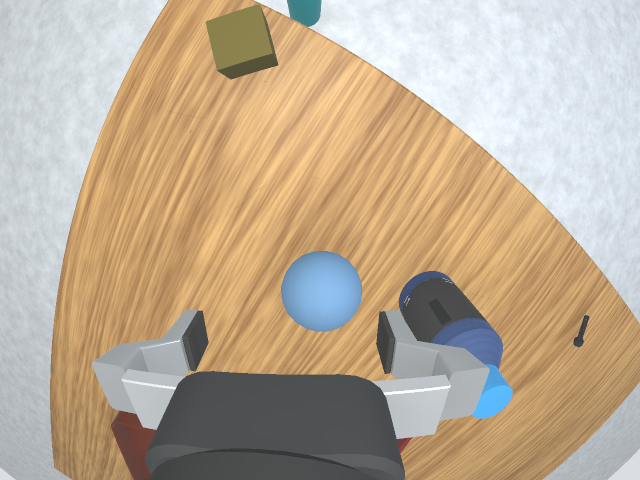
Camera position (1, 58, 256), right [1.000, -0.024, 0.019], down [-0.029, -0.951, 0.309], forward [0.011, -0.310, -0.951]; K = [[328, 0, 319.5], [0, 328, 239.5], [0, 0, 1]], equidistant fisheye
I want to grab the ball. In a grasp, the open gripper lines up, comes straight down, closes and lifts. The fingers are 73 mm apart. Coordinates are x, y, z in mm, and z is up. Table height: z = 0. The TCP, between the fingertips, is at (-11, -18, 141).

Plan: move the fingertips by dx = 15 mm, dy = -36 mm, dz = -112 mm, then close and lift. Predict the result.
It's held firmly, and lifts cleanly.

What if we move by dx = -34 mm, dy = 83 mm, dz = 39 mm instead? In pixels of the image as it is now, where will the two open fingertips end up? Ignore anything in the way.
(37, 144) and (272, 113)

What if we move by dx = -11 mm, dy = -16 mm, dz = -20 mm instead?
(202, 331) and (346, 334)

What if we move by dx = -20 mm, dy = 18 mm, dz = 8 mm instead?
(149, 298) and (331, 302)
